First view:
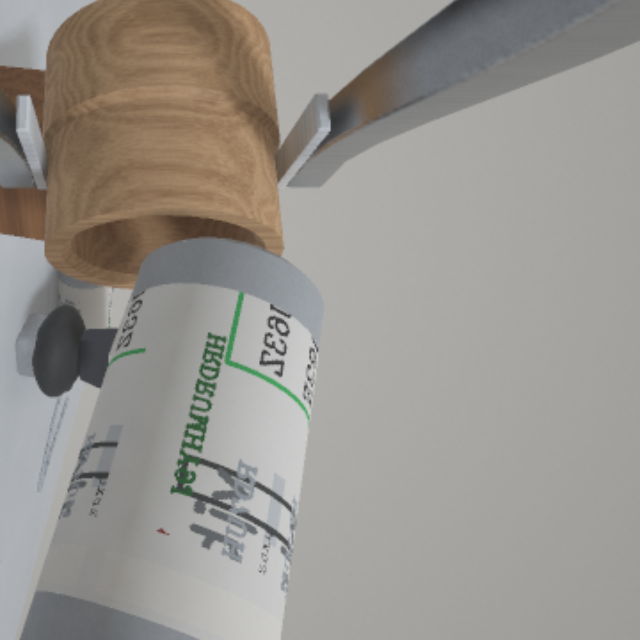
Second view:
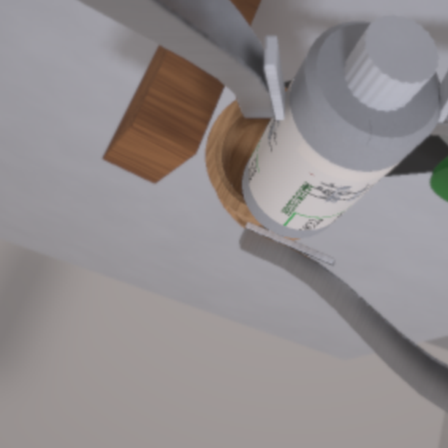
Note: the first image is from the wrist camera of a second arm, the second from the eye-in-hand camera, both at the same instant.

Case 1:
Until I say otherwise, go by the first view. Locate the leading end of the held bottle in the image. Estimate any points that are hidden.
(230,286)
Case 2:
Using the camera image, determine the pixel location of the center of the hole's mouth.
(162,255)
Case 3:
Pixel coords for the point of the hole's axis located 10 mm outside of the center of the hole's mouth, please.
(163,302)
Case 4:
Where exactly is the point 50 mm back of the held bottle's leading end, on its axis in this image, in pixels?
(162,579)
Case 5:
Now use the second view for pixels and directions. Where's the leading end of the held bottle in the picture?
(291,190)
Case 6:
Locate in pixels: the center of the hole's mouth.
(274,152)
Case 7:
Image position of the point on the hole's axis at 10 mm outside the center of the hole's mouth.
(272,145)
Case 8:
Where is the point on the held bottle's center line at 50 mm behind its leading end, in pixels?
(345,121)
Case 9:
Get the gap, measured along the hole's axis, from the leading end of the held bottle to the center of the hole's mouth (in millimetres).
10.3 mm
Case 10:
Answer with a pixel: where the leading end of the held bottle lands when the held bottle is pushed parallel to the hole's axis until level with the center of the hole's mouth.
(292,195)
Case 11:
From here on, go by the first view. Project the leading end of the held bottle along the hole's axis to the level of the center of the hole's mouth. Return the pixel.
(226,233)
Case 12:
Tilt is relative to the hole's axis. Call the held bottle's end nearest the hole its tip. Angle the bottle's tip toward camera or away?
toward
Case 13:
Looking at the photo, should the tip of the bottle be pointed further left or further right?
It should be pointed further left.
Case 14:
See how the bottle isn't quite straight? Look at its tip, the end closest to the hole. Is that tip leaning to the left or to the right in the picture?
Right
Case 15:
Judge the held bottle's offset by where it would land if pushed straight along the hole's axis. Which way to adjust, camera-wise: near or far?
Far.
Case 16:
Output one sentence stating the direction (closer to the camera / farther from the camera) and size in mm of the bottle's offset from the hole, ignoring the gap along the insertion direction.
The bottle is 10.6 mm closer to the camera.
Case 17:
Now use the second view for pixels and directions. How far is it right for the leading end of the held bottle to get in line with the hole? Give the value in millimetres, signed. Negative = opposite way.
-6.4
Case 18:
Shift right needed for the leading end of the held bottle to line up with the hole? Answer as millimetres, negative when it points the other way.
-6.4
